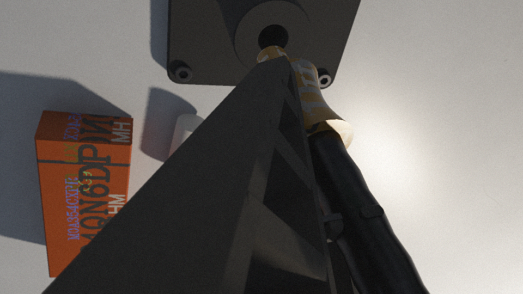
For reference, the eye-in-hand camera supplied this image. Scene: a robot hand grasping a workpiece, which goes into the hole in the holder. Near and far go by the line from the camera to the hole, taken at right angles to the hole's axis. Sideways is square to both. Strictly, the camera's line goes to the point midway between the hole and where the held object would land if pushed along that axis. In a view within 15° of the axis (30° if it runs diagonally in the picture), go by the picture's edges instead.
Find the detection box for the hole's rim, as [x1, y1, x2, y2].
[258, 24, 288, 53]
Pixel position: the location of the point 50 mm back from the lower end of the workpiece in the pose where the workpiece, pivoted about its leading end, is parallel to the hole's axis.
[361, 250]
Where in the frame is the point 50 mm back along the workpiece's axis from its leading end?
[382, 271]
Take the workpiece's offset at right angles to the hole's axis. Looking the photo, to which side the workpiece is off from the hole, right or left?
Left
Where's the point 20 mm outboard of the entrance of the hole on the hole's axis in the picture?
[295, 82]
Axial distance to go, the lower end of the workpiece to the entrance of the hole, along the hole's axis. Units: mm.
11.6 mm
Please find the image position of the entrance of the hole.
[273, 39]
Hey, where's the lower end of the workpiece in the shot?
[270, 57]
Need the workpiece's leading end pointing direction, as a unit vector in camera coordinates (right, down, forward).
[-0.31, -0.75, 0.58]
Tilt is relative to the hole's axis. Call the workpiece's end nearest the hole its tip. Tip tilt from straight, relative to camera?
11° toward the camera.
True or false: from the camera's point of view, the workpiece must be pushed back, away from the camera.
True
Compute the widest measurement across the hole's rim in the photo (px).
31 px
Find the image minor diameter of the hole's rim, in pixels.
27 px
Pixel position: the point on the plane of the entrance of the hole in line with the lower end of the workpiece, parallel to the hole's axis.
[259, 34]
